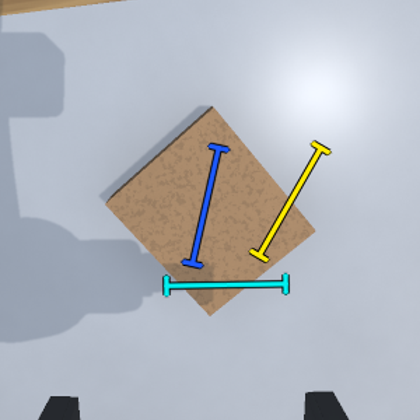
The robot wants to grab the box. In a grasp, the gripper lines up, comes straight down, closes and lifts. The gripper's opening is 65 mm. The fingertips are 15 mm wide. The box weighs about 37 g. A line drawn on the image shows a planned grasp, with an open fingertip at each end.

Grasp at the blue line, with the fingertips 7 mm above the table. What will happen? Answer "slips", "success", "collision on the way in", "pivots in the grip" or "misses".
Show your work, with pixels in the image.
Open fingertips: (192, 263) and (218, 147)
Way in: a finger hits the box at (205, 277).
Answer: collision on the way in
